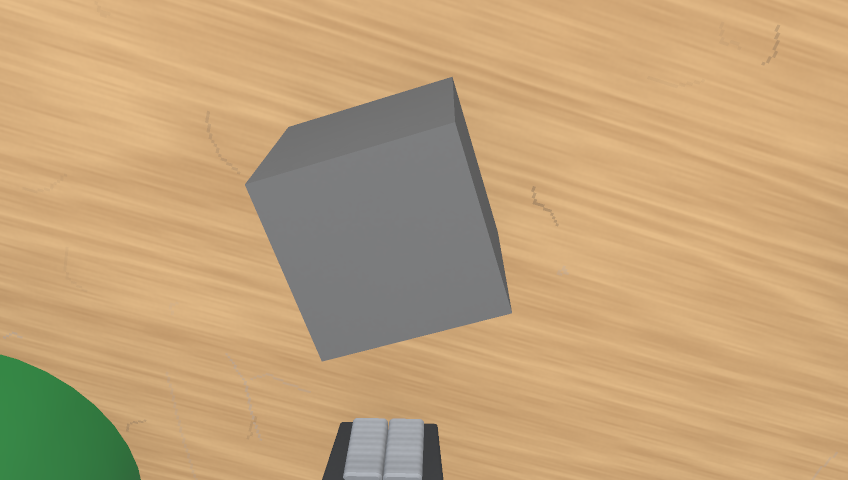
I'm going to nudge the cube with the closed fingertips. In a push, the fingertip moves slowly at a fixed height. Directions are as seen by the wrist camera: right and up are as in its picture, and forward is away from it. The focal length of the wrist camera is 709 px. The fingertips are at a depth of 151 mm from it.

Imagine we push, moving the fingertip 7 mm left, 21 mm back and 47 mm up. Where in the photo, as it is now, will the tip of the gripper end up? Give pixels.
[344, 225]

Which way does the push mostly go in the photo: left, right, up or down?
up

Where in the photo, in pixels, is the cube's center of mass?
[390, 211]

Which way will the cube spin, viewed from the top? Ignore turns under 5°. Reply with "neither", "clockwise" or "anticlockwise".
clockwise
